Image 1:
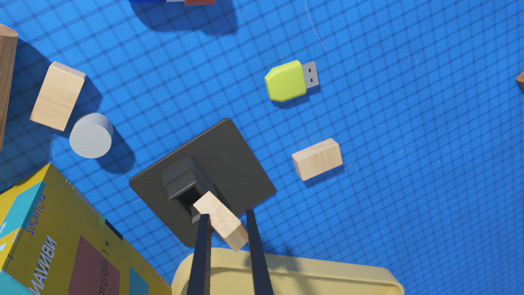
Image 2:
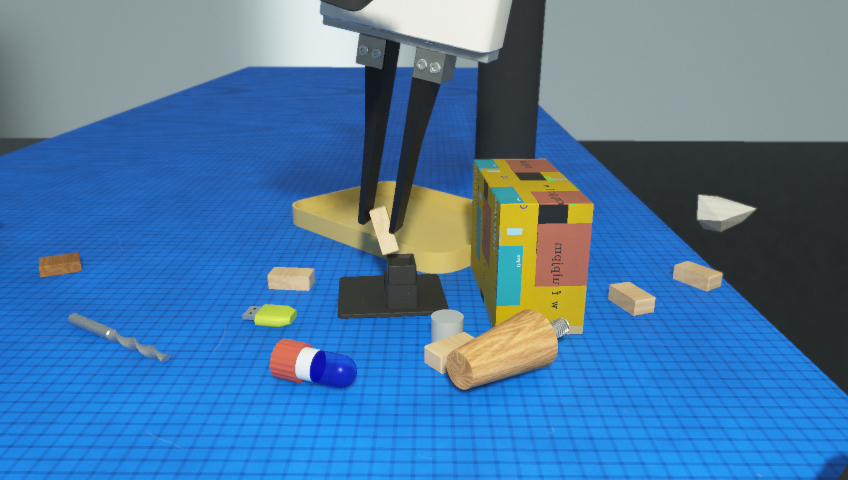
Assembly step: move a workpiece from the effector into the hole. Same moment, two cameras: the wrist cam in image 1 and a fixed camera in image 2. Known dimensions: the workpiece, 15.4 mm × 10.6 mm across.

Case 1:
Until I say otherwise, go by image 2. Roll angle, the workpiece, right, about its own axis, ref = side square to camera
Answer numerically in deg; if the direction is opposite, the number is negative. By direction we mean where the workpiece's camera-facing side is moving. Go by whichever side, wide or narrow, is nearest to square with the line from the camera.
-3
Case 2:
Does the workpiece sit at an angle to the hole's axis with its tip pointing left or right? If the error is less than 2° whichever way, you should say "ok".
right
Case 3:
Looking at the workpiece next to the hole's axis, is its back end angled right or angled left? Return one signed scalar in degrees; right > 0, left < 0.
-17
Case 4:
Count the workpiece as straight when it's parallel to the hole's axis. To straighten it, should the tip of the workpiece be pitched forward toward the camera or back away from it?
The tip should be pitched back away from the camera.
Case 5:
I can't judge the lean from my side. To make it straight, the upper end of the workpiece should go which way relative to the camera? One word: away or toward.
toward
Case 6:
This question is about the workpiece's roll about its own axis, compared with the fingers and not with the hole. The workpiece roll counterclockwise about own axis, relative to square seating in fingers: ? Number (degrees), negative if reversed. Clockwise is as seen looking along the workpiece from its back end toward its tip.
21
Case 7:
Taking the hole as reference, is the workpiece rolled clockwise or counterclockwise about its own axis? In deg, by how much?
clockwise, 2°
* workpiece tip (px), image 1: [206, 205]
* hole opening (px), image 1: [193, 204]
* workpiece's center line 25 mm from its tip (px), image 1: [233, 232]
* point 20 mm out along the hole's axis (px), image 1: [199, 227]
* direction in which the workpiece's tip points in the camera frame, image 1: [-0.60, -0.41, 0.68]
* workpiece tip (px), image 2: [391, 251]
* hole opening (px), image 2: [401, 259]
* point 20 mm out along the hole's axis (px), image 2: [400, 230]
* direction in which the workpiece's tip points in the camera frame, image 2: [0.29, 0.95, 0.10]
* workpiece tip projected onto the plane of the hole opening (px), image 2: [391, 259]
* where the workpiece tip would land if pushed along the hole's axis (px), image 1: [205, 200]
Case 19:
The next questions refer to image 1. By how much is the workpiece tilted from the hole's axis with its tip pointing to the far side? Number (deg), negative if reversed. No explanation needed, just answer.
-8
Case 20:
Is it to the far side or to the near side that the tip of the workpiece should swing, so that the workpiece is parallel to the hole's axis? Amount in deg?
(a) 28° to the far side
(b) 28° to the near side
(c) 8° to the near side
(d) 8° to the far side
d
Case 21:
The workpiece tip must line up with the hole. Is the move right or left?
left
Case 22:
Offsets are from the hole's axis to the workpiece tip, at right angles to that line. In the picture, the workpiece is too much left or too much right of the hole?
Too much right
